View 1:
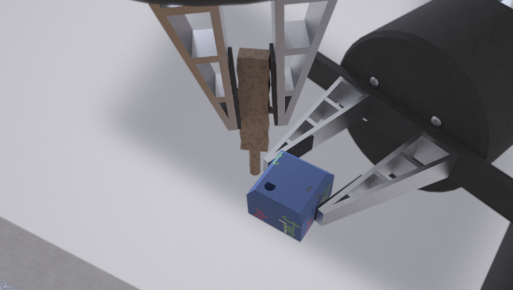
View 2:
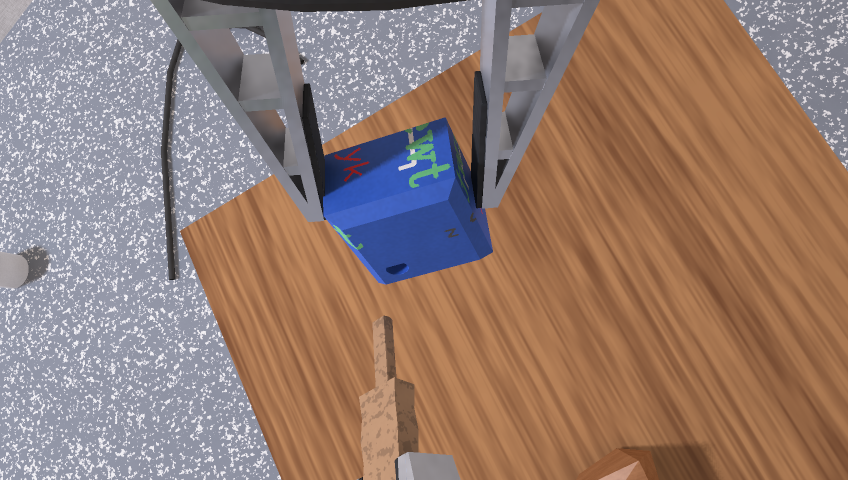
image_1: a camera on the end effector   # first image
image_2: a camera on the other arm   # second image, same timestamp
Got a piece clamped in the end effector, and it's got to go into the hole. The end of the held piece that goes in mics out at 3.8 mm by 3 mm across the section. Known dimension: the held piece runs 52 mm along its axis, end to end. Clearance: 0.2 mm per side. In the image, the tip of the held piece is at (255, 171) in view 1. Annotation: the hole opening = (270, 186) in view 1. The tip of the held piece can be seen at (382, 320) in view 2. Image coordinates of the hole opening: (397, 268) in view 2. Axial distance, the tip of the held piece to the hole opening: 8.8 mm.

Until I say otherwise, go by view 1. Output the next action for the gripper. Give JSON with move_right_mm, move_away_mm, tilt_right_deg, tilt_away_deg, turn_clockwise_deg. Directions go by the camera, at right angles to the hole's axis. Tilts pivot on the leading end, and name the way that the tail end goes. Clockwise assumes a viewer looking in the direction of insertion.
{"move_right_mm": 5.2, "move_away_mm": -0.8, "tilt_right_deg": -2, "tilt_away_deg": -2, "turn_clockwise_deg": 26}
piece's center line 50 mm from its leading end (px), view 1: (253, 59)
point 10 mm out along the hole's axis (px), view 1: (269, 170)
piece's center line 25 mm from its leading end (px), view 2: (390, 449)
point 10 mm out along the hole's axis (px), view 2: (401, 315)
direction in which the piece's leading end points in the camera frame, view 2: [-0.09, -0.79, 0.60]
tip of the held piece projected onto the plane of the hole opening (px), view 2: (379, 280)
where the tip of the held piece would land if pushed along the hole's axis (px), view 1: (256, 185)
